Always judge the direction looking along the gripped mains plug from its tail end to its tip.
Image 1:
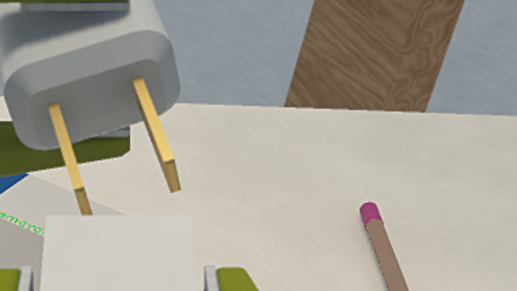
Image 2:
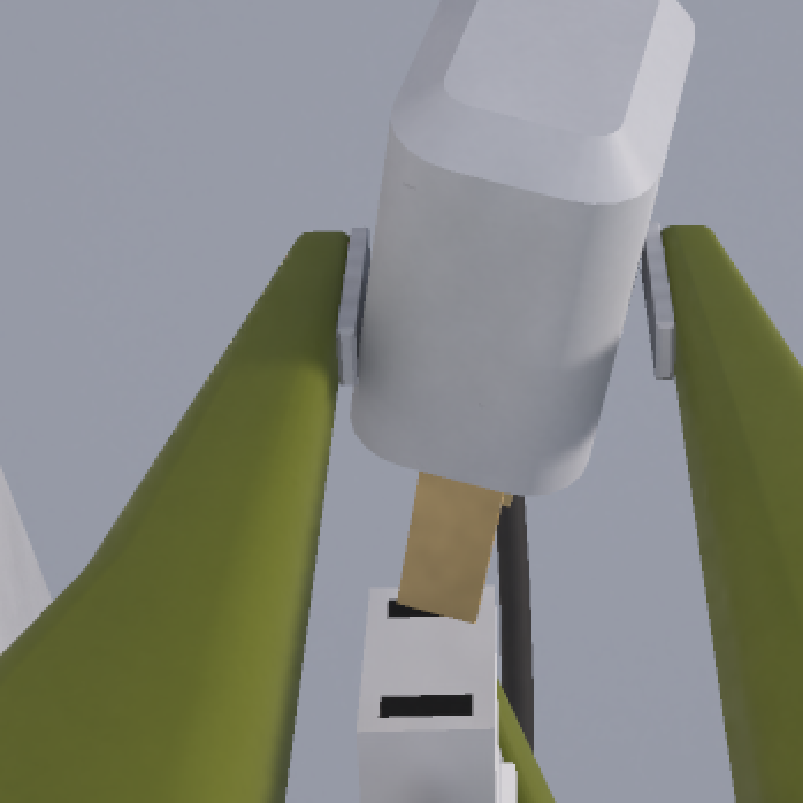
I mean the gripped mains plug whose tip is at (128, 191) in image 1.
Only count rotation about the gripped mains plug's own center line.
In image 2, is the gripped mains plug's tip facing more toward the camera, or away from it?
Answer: Away
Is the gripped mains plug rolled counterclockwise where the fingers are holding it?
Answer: No
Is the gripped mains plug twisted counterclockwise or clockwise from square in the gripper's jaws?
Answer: Clockwise
